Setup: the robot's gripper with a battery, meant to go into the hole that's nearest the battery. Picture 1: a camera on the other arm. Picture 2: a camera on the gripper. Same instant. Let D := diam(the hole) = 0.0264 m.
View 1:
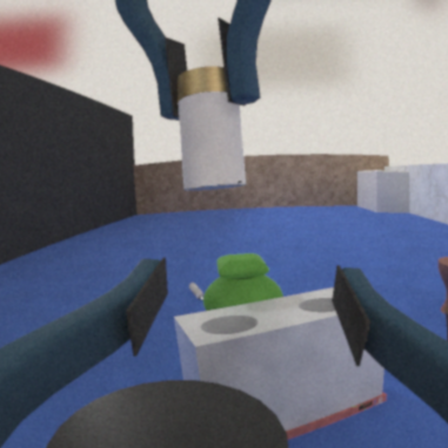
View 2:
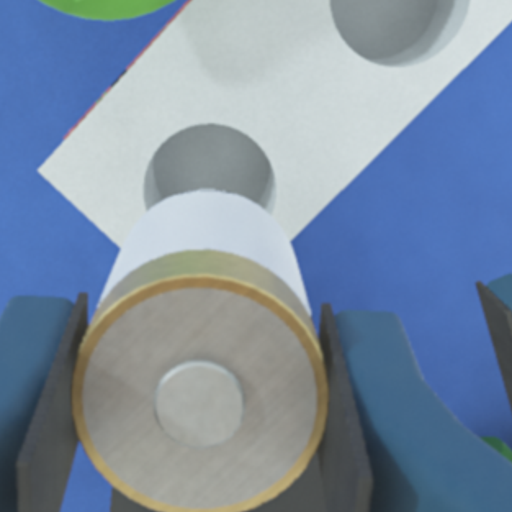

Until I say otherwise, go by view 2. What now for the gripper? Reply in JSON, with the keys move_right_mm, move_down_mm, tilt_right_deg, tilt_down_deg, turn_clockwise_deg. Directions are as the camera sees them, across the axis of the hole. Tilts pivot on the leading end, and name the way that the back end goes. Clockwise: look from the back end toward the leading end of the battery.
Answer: {"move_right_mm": -0.4, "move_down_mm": -2.5, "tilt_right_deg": 0, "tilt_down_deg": 0, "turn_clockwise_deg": 0}
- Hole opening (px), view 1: (229, 324)
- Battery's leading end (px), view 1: (215, 187)
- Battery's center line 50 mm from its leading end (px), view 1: (207, 76)
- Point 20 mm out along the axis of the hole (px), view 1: (225, 281)
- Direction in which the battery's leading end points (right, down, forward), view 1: [0.08, 0.98, 0.21]
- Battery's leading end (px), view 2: (207, 279)
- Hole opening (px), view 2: (209, 191)
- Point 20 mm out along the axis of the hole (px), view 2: (208, 210)
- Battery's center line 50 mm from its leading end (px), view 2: (199, 402)
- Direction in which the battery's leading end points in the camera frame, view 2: [0.01, -0.31, 0.95]
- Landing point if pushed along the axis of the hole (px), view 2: (211, 204)
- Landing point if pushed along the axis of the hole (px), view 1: (227, 326)
